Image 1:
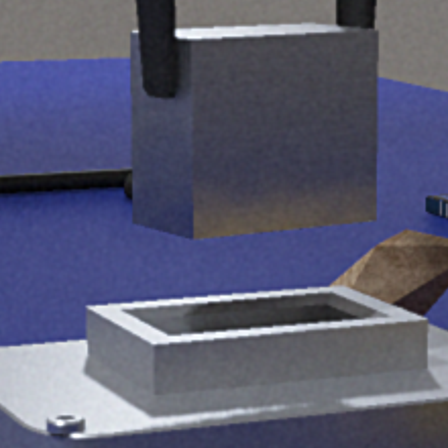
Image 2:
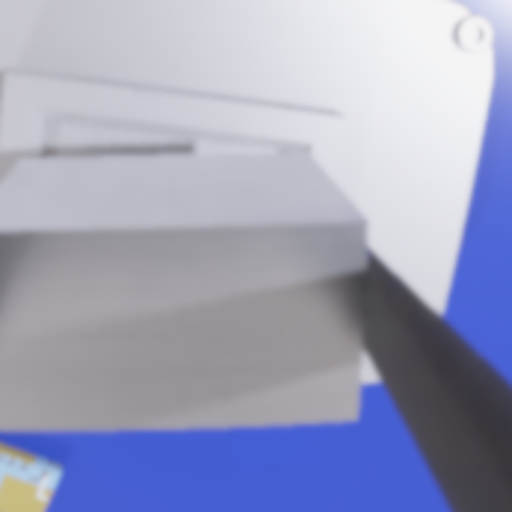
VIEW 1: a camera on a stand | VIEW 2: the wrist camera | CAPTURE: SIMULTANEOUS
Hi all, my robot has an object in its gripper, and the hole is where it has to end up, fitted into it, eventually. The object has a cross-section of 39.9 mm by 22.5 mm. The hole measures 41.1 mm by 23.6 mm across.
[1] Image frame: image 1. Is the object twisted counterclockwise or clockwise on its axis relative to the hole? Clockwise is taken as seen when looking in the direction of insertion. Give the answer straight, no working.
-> counterclockwise

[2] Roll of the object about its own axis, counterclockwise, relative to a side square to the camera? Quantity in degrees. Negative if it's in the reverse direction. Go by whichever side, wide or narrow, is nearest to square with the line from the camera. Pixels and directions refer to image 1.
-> 32

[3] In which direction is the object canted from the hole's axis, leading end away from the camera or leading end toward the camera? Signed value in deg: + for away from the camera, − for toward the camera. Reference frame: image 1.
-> 0
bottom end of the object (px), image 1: (254, 222)
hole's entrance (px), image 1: (254, 312)
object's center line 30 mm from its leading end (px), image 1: (254, 61)
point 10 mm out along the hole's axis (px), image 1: (254, 261)
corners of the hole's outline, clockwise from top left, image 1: (131, 310), (326, 294), (379, 315), (175, 333)
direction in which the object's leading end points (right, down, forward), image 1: [0.01, 0.98, 0.21]
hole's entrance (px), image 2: (162, 208)
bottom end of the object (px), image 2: (166, 233)
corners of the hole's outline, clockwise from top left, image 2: (42, 121), (299, 154), (275, 291), (29, 261)
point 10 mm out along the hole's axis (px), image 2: (162, 226)
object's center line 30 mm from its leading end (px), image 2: (168, 312)
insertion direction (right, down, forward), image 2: [-0.01, -0.22, 0.98]
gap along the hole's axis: 17.6 mm
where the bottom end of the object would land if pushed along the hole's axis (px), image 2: (165, 201)
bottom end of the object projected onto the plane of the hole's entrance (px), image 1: (254, 314)
